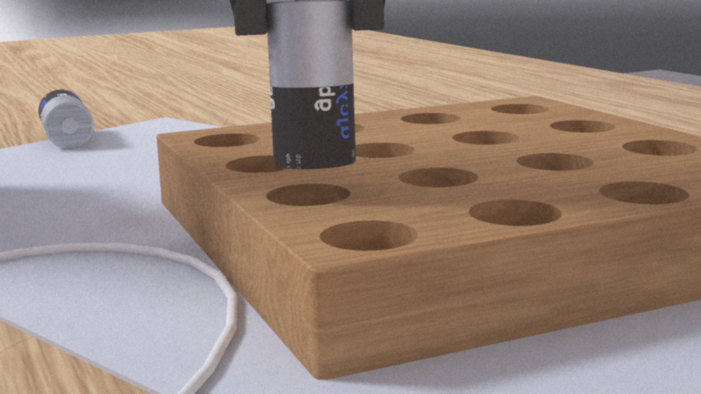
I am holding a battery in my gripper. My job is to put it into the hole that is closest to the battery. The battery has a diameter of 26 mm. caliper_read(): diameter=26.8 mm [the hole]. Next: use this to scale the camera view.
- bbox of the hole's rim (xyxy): [266, 183, 350, 206]
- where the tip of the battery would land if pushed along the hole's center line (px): (315,193)
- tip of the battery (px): (314,162)
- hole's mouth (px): (308,194)

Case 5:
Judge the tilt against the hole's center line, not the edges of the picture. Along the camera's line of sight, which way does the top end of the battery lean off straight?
Away from the camera

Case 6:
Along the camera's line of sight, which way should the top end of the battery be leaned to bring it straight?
Toward the camera
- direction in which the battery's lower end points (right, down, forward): [0.03, 0.98, 0.20]
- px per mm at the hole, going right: 3.2
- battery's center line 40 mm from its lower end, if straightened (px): (310,34)
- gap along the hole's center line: 10.0 mm
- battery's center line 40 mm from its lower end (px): (309,34)

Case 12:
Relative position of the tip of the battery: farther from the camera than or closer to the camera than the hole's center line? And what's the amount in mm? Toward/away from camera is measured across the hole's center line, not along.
farther, 0.6 mm

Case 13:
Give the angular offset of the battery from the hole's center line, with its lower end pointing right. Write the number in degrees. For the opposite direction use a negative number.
0
